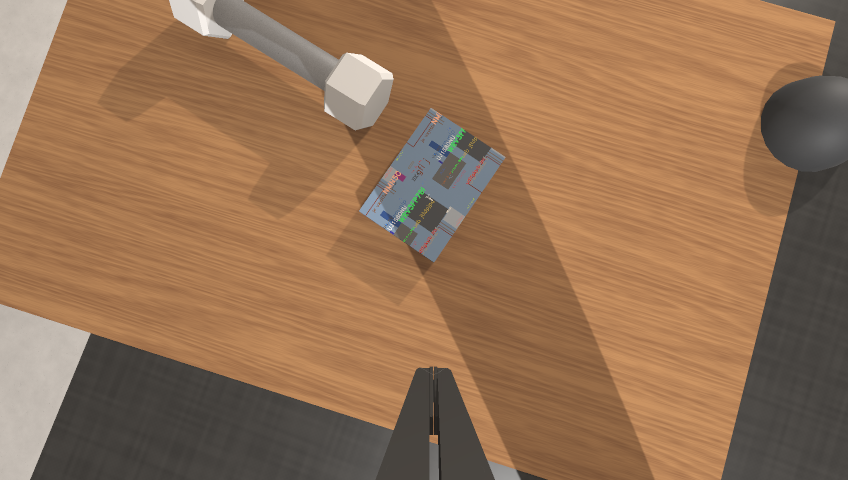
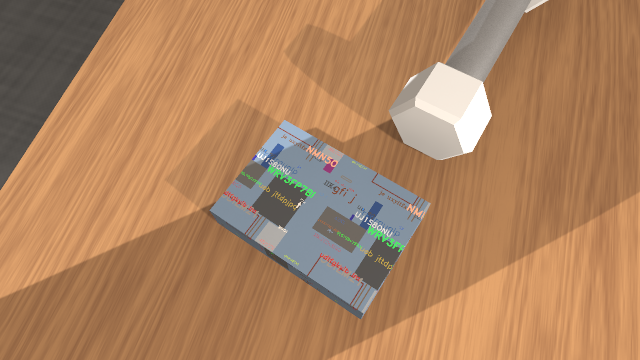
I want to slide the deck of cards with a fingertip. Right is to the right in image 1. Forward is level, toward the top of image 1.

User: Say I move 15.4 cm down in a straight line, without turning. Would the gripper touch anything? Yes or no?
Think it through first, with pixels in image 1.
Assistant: Path of the gripper's tip: (433, 375) to (430, 310)
Height above the table: 18.1 cm to 2.7 cm
Nothing is in the way.
Answer: No
